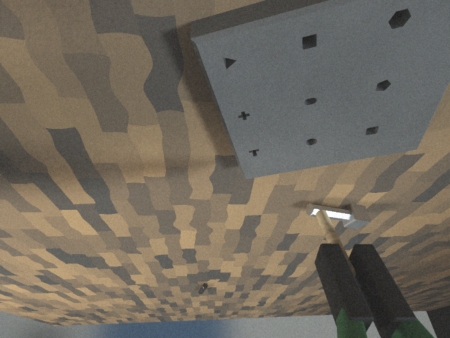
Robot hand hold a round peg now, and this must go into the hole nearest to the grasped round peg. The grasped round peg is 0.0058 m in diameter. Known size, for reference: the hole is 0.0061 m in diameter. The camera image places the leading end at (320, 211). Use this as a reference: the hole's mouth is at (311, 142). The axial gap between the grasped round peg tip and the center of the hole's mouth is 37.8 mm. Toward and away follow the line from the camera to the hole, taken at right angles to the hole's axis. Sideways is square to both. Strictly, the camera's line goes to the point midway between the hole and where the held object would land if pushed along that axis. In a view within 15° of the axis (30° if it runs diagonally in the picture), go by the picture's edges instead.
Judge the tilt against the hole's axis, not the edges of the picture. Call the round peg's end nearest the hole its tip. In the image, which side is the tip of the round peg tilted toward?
Left
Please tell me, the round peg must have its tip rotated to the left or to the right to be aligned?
To the right.
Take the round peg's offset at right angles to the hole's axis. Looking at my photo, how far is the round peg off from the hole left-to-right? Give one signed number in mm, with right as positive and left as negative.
-5 mm
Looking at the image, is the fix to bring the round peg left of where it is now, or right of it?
The fix is to bring it right.
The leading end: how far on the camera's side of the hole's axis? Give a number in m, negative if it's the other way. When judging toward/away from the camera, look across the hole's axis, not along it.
-0.010
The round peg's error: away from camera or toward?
Away from the camera.
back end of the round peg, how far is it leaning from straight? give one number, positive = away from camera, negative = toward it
-6.7°
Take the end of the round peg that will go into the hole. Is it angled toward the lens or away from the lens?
Away from the lens
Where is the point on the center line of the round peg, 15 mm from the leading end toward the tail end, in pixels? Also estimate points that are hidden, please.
(332, 237)
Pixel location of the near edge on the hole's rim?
(310, 139)
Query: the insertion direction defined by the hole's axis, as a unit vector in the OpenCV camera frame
[-0.04, -0.82, 0.58]
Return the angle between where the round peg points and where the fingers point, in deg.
14.2 degrees
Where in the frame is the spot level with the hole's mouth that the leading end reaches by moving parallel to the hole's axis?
(305, 154)
